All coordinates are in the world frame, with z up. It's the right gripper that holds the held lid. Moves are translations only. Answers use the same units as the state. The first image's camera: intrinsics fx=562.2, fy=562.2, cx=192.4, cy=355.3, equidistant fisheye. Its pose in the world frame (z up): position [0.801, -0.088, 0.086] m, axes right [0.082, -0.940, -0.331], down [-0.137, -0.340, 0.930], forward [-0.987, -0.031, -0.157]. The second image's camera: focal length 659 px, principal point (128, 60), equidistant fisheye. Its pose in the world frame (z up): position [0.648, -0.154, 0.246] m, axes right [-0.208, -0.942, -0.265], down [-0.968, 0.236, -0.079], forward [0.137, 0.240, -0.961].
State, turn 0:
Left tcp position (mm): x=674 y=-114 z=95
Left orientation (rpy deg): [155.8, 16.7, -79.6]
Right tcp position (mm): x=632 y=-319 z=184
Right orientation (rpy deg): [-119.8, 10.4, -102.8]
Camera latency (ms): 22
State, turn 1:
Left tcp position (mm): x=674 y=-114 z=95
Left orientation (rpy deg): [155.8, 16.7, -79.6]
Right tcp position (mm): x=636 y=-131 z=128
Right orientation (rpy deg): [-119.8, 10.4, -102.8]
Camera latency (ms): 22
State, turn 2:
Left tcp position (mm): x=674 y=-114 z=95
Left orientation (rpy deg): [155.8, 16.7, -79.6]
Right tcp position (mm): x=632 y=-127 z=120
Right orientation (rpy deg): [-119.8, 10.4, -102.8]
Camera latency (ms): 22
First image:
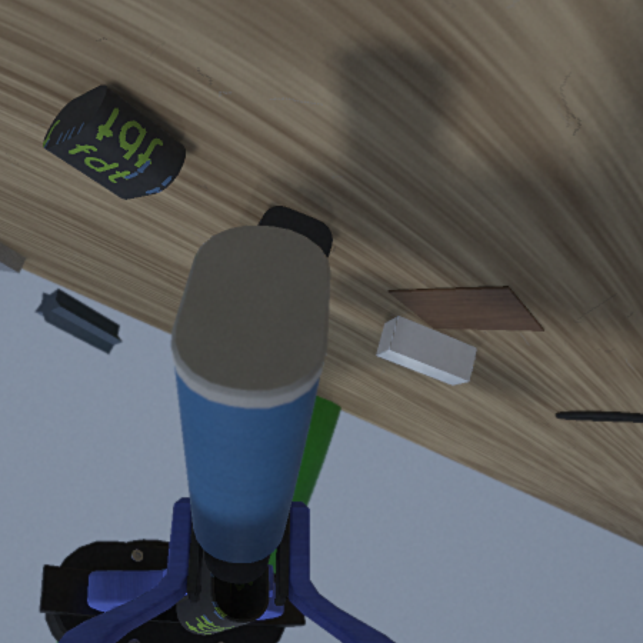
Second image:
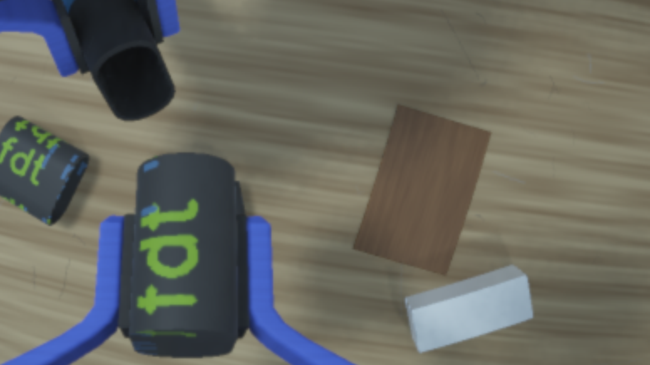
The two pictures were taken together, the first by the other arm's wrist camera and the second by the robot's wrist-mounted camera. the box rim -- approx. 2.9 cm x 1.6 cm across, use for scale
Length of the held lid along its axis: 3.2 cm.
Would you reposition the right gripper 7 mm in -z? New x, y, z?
x=632 y=-127 z=113
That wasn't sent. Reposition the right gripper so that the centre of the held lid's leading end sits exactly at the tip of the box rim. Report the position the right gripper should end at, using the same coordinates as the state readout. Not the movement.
x=656 y=-118 z=105
